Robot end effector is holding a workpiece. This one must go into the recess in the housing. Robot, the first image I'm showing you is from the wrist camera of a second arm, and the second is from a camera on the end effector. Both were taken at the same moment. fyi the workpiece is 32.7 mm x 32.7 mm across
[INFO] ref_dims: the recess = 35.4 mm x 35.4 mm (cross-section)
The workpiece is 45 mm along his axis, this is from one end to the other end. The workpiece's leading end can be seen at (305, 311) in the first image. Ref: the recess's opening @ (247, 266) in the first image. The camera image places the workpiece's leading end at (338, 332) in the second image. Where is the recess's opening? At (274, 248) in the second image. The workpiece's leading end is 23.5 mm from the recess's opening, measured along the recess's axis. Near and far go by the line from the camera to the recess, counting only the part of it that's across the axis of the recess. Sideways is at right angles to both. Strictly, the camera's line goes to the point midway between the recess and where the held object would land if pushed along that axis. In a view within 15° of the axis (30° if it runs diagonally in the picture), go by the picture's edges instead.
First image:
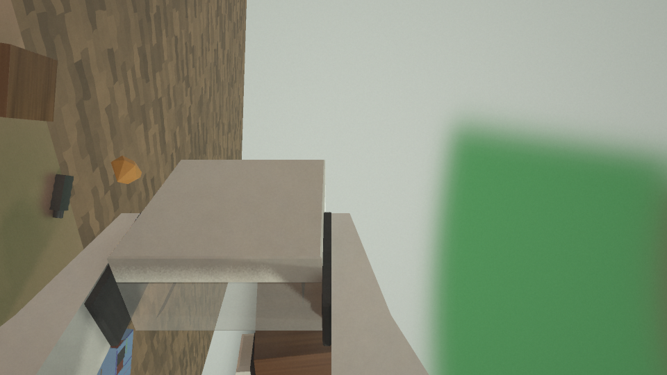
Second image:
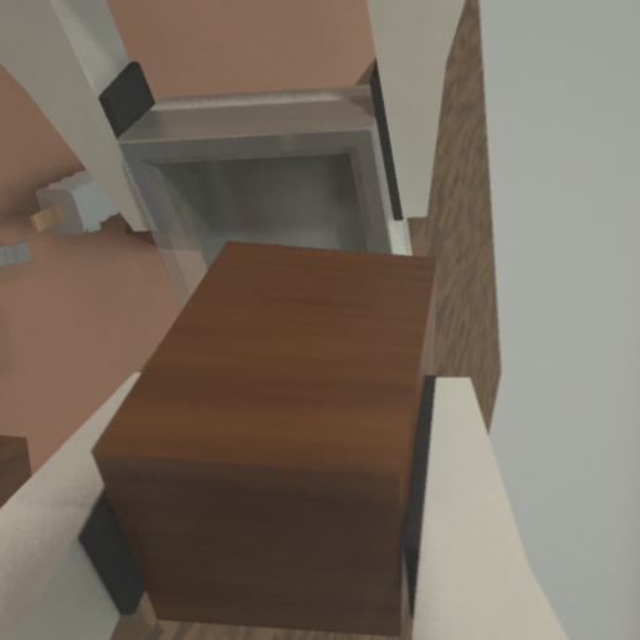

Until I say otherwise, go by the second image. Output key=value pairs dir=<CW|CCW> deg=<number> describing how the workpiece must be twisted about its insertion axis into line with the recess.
dir=CCW deg=8
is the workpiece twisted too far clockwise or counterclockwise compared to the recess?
clockwise
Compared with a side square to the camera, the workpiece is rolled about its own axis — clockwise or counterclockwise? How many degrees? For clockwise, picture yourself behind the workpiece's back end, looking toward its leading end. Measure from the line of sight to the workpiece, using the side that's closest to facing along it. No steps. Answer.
17° counterclockwise
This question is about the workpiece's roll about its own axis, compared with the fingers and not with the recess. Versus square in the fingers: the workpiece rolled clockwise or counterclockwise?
Clockwise
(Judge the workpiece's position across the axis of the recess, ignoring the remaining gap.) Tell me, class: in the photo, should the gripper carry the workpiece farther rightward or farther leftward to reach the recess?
It should carry it farther leftward.
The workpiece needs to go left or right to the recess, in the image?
Left
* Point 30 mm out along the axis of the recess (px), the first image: (257, 332)
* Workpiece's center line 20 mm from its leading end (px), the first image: (305, 348)
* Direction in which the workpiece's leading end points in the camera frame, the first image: [0.03, -0.86, -0.51]
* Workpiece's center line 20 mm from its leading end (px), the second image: (311, 413)
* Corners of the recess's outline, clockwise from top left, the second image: (153, 168), (347, 157), (377, 318), (211, 325)
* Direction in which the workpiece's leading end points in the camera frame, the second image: [0.03, -0.61, 0.79]
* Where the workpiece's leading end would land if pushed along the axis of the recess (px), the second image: (358, 260)
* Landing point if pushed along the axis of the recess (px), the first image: (302, 258)
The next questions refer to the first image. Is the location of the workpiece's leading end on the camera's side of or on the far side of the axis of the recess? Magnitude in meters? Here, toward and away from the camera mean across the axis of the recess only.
0.0002 m to the far side
